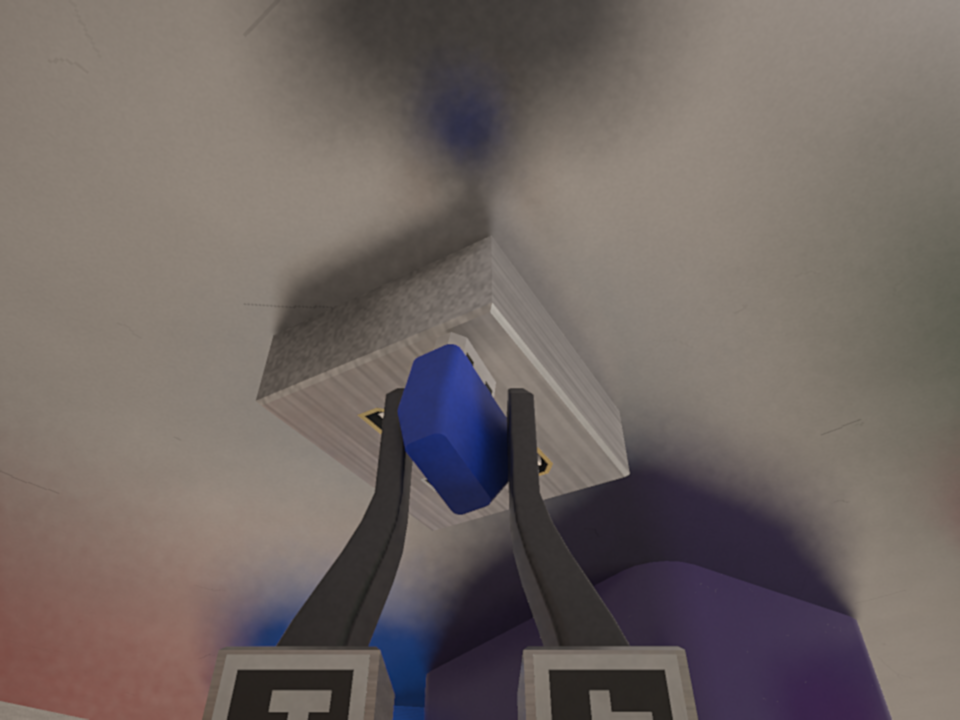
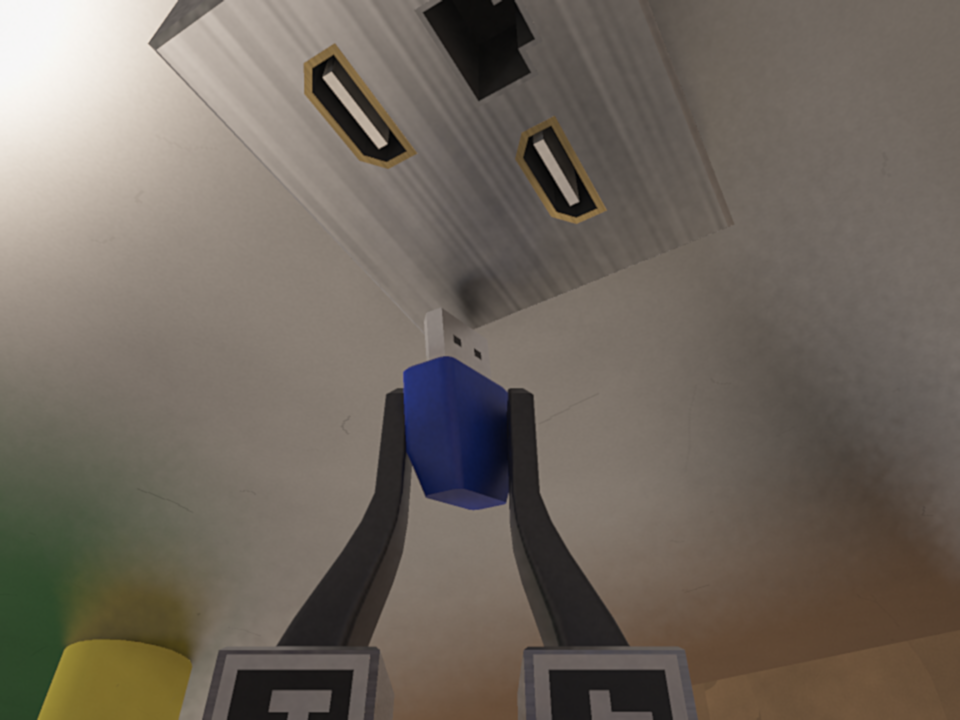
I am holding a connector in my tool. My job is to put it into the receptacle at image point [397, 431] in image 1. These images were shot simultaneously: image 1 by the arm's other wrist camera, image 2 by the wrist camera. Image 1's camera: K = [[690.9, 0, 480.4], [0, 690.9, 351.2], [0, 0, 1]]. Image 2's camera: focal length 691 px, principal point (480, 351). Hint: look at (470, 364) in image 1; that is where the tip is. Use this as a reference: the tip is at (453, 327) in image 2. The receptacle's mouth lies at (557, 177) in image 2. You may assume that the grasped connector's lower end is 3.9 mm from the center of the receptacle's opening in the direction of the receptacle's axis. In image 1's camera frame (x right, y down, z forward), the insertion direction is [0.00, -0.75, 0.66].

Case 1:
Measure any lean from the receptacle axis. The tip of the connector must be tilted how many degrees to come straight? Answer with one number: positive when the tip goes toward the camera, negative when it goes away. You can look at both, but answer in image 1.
+16.1°

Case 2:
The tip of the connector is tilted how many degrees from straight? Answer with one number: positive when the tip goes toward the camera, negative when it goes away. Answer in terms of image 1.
-16.1°

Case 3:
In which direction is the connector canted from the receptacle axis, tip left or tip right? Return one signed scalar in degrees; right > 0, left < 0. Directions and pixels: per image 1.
6.6

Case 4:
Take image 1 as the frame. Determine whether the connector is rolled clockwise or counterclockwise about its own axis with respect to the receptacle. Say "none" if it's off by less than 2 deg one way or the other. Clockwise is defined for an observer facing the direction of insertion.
none

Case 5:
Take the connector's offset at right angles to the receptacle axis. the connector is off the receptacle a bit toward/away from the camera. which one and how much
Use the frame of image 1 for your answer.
toward, 26 mm

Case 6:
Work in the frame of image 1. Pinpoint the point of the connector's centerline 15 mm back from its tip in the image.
(459, 419)

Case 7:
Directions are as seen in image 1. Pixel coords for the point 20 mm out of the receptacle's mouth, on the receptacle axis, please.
(389, 523)

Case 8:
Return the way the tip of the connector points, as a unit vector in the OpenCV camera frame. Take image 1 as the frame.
[0.09, -0.53, 0.84]

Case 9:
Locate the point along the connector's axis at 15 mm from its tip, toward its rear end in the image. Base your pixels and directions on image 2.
(460, 417)

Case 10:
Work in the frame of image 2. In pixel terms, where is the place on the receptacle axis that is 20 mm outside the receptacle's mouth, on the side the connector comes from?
(570, 279)

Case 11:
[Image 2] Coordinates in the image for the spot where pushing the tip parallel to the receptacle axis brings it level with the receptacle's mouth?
(453, 309)

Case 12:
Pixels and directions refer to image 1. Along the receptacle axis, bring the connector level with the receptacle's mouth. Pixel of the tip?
(470, 346)

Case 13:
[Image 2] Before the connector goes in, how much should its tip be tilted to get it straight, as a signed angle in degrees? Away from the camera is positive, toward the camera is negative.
+16.9°

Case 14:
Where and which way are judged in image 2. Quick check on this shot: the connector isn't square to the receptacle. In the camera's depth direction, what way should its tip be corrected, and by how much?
Away from the camera, 16.9°
